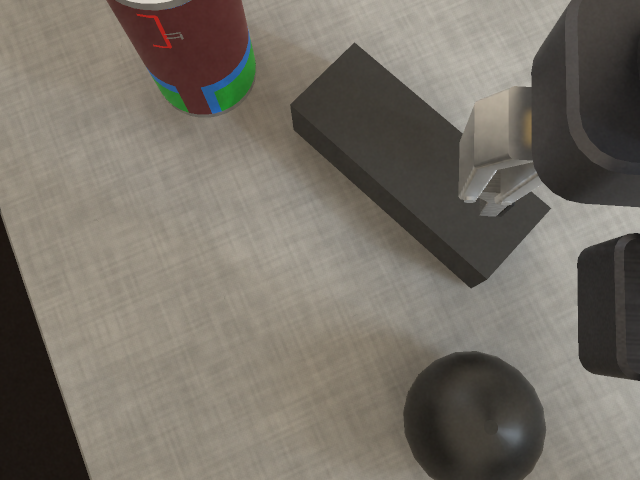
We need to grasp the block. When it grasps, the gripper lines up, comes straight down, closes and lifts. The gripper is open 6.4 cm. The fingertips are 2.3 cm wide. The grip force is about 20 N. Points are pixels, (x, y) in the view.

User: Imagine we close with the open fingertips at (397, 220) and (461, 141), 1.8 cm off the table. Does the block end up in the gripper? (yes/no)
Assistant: yes
